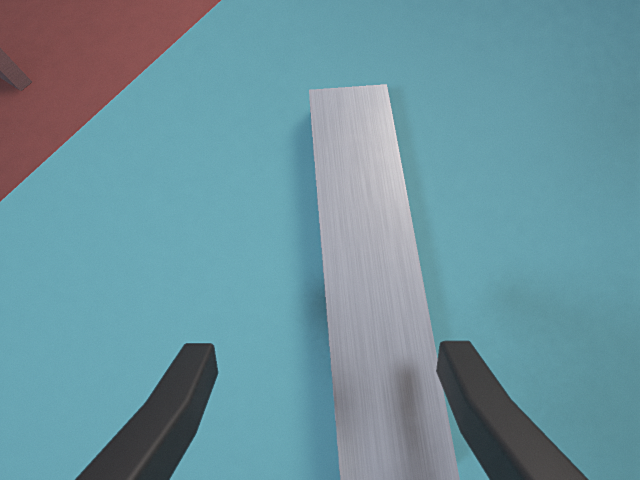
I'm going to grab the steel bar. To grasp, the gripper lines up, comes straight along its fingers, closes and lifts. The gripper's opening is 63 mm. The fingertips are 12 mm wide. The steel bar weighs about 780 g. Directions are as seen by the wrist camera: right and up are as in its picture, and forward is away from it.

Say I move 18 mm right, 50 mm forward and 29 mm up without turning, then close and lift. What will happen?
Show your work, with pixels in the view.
Open fingertips: (292, 253) and (443, 251)
Their height above the table: 12 mm
Way in: clear.
The fingers overlap it by 9 mm from their tips.
Width at the pads: 39 mm
Once gripped, the pads press on it about 5° from head-on.
Weight: about 780 g
Center of mass: (367, 251)
The pads can hold that.
Answer: It's held firmly, and lifts cleanly.

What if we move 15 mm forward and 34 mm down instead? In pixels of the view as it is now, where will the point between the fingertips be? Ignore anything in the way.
(325, 450)

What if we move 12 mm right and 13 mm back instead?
(374, 375)
